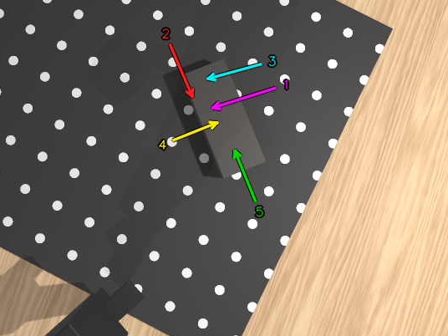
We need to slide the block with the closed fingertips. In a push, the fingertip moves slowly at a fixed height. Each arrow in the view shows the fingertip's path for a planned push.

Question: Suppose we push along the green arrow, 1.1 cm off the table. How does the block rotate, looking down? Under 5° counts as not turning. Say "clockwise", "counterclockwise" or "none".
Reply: none
